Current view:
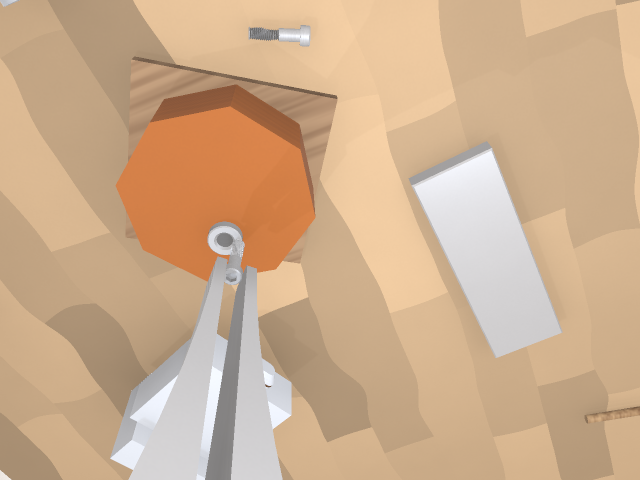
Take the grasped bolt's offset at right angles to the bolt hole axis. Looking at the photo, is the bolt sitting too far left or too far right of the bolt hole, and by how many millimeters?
Too far right, 5 mm
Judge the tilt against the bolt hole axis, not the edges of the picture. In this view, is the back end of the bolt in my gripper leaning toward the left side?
Yes
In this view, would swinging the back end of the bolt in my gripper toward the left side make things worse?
Yes
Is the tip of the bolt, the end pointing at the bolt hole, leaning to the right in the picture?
Yes
